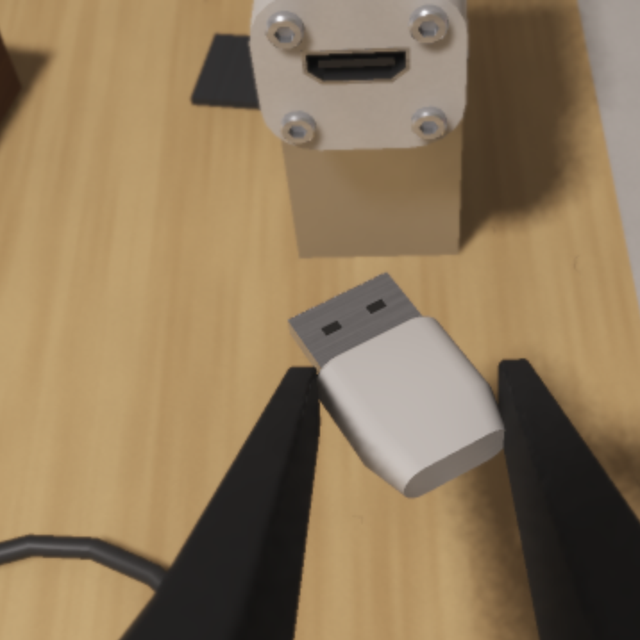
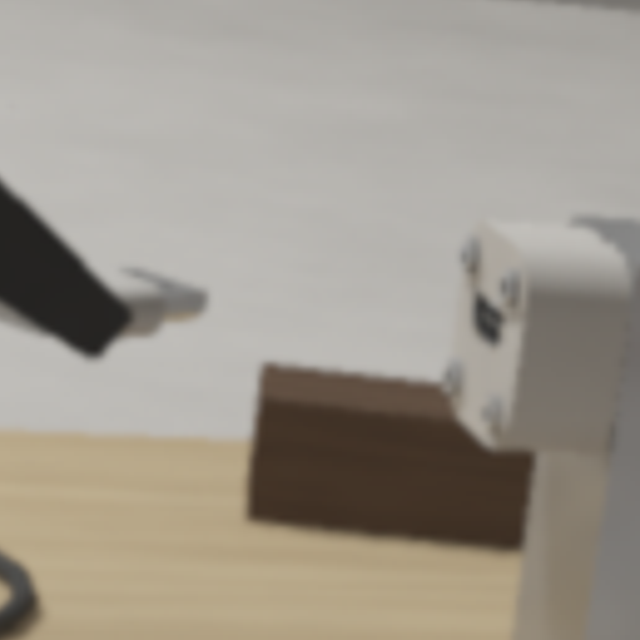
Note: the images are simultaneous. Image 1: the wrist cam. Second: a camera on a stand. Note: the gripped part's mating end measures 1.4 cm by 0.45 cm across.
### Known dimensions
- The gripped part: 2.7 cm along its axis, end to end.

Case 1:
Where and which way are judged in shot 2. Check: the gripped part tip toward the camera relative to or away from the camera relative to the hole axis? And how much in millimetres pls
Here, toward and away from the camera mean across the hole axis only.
away, 0.8 mm
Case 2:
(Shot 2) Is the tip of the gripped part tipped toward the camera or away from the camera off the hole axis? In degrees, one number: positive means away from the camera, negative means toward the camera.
31.2
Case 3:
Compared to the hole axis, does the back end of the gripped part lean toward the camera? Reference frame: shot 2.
yes
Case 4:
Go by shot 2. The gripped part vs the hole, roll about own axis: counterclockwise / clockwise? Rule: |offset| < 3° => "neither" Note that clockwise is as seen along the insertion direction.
neither
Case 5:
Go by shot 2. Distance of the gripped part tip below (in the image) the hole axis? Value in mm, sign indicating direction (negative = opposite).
-0.6
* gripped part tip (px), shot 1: [338, 305]
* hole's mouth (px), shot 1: [356, 66]
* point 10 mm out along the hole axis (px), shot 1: [354, 113]
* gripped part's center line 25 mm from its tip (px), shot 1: [447, 451]
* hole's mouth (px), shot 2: [487, 321]
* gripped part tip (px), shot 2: [172, 295]
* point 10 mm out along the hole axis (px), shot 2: [418, 316]
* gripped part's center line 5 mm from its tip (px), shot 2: [145, 297]
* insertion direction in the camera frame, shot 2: [0.93, 0.07, 0.37]
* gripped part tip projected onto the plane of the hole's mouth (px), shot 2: [486, 316]
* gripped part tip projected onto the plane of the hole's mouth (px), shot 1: [350, 64]
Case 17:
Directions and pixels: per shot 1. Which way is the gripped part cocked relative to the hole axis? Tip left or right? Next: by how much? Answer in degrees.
left, 31.5°
